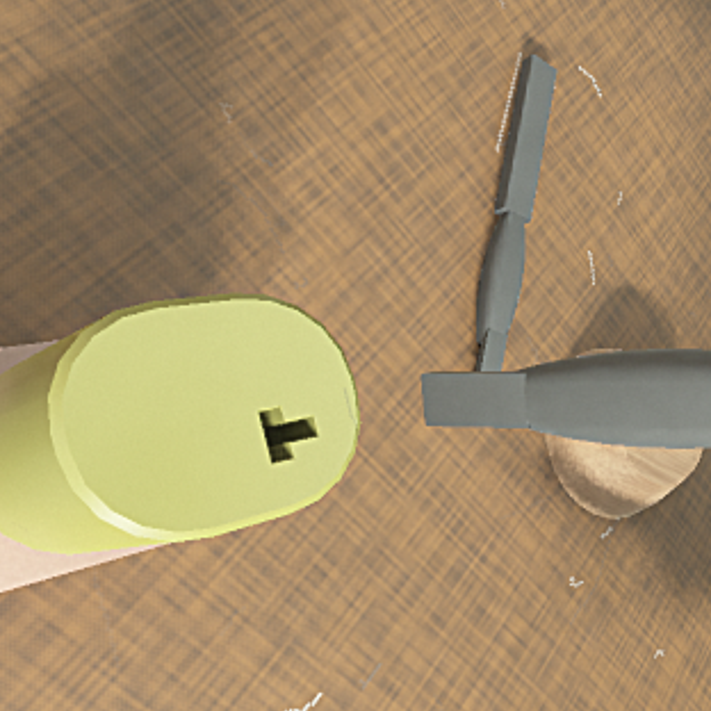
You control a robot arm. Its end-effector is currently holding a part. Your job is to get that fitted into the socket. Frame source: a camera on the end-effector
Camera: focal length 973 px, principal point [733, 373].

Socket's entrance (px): [291, 431]
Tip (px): [438, 395]
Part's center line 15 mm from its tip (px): [571, 397]
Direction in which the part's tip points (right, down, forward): [-0.94, 0.00, 0.34]
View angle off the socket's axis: 27°
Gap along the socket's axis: 22.7 mm
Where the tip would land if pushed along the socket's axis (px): [324, 424]
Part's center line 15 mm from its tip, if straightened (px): [533, 372]
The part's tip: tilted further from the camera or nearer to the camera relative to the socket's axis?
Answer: Nearer
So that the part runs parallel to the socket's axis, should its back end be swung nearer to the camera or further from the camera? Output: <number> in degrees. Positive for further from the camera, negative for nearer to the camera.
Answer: -18
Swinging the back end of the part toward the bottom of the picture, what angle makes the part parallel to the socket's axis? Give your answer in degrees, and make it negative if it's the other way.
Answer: -12
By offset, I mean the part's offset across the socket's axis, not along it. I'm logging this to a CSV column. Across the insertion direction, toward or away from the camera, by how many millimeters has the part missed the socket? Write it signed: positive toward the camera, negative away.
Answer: -4.0
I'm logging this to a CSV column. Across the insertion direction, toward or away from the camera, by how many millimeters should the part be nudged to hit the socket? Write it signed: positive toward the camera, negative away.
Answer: 4.0
